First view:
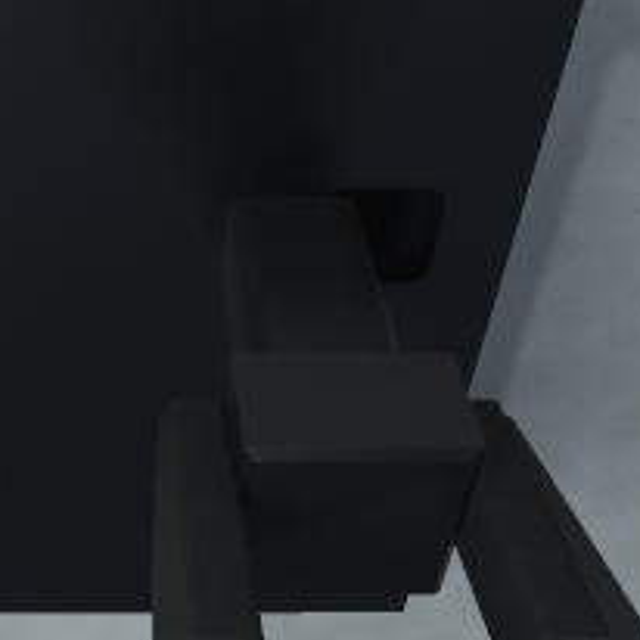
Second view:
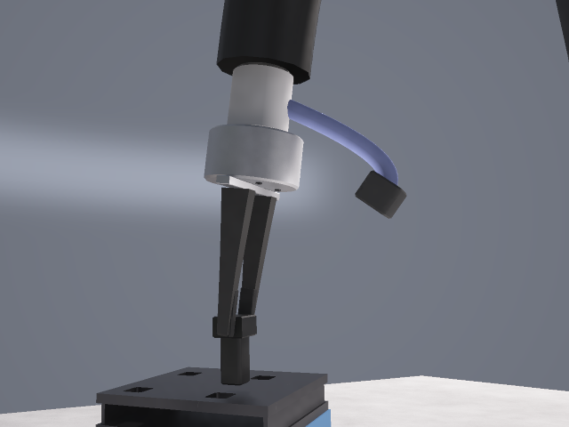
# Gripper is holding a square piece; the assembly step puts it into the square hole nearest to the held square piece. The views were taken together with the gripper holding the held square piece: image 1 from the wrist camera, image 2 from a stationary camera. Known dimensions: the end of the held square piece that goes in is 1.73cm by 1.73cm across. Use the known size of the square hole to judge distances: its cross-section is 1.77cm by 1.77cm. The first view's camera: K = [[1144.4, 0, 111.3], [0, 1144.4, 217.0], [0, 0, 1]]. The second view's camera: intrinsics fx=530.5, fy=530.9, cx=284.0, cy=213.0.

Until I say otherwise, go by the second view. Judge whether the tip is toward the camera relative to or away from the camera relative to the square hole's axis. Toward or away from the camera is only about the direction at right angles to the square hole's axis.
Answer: away
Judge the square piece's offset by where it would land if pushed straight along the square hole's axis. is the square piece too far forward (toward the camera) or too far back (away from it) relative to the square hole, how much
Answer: too far back, 11 mm
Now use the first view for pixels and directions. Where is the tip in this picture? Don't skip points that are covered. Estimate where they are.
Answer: (285, 240)
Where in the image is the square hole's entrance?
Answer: (377, 237)
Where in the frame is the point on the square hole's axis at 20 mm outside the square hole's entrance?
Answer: (408, 332)
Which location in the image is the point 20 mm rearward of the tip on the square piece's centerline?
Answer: (307, 340)
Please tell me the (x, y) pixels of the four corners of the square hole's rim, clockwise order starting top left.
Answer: (325, 188), (450, 188), (427, 283), (310, 283)
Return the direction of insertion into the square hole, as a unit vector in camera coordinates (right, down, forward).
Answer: [-0.02, -0.61, 0.79]
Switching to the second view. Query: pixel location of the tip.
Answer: (235, 383)
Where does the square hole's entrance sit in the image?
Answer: (220, 395)
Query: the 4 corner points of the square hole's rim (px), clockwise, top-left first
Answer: (203, 397), (215, 392), (237, 393), (225, 398)
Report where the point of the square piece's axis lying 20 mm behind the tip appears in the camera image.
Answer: (235, 355)
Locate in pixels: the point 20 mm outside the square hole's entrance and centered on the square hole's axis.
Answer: (220, 366)
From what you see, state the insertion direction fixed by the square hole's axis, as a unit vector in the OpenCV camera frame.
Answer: [0.02, 0.99, -0.13]
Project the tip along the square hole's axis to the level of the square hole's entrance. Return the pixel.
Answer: (235, 391)
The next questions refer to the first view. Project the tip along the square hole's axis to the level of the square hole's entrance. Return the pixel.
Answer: (280, 213)
